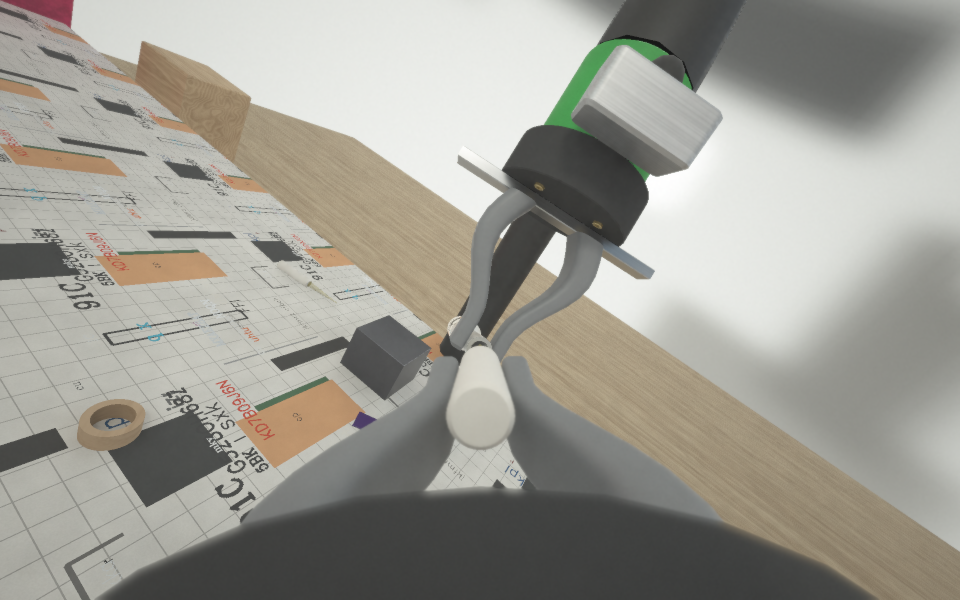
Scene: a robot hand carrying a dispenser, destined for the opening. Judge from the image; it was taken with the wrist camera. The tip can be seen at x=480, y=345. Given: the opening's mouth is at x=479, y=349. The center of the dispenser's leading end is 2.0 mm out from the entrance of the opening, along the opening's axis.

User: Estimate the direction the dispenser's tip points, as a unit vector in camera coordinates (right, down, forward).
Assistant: [0.00, 0.04, 1.00]
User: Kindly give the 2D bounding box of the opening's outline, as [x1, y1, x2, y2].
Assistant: [470, 340, 488, 358]
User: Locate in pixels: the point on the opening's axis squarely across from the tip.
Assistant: x=479, y=350
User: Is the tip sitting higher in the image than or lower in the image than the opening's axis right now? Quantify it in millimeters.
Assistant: 2.2 mm higher
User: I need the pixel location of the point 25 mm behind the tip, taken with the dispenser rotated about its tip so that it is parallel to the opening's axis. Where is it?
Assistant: x=487, y=353
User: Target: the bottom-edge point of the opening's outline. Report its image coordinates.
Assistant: x=479, y=358
